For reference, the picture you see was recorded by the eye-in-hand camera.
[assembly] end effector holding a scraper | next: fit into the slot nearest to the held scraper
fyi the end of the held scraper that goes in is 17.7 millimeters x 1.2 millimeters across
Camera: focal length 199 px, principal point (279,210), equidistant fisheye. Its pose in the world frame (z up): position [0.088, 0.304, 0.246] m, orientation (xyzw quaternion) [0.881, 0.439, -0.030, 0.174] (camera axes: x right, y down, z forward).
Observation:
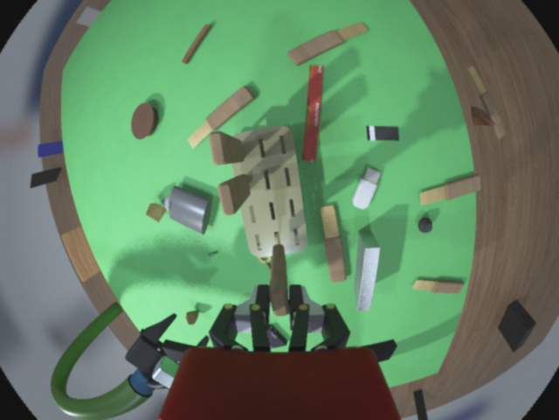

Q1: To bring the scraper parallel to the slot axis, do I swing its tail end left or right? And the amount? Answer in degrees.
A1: 0 degrees
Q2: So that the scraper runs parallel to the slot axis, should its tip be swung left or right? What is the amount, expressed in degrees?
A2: 0 degrees
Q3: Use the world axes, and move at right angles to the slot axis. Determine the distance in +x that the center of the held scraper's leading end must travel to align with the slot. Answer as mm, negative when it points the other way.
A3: +4
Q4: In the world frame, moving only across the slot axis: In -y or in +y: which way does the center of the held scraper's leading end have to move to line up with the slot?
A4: -y
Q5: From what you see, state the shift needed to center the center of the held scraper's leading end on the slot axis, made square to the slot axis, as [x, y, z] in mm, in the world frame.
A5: [3.9, -6.3, 0.8]
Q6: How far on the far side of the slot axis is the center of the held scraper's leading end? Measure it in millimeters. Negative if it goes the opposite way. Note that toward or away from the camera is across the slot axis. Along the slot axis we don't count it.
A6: -7
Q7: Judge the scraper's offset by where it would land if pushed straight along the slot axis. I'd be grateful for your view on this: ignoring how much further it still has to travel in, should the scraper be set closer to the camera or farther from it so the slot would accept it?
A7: farther
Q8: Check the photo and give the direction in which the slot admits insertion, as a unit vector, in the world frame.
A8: [-0.10, -0.18, -0.98]
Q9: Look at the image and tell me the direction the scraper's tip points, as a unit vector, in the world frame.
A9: [-0.10, -0.18, -0.98]
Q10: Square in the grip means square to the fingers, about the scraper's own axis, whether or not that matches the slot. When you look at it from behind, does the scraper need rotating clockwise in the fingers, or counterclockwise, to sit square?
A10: clockwise
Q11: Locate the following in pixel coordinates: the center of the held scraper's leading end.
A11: (279,237)
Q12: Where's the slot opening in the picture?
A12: (277,239)
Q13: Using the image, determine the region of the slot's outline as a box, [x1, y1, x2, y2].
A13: [274, 231, 280, 247]
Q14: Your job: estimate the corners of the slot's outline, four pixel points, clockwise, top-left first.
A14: (274,232), (277,231), (280,247), (276,247)
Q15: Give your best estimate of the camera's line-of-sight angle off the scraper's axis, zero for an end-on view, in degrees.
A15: 23 degrees
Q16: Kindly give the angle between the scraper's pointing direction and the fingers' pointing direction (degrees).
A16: 0 degrees
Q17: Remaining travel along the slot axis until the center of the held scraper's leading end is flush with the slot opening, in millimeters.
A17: Unclear at this size: probably 0 to 18 mm. A closer look would settle it.
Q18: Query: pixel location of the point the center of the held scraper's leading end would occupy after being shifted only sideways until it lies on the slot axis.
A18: (277,242)
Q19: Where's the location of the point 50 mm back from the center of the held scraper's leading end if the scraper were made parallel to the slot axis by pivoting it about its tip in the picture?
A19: (279,258)
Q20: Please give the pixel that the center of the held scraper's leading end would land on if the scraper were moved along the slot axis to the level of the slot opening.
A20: (279,234)
